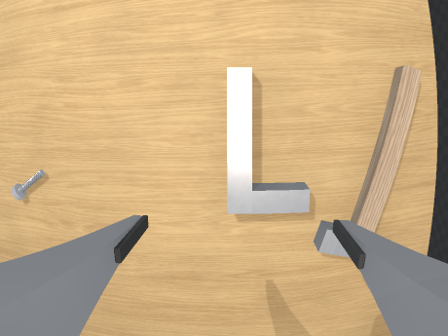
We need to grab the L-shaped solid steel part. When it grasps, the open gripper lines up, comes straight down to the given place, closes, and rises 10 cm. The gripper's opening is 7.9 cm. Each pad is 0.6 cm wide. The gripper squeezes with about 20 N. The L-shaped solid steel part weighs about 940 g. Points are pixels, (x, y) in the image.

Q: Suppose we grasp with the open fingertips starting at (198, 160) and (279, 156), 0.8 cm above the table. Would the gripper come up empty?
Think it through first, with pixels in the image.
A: Way in: clear.
The fingers overlap it by 2.0 cm from their tips.
Width at the pads: 2.3 cm
Once gripped, the pads press on it head-on.
Weight: about 940 g
Center of mass: (251, 157), 1.2 cm horizontally from the middle of where it's gripped
The pads can hold that.
Answer: No.
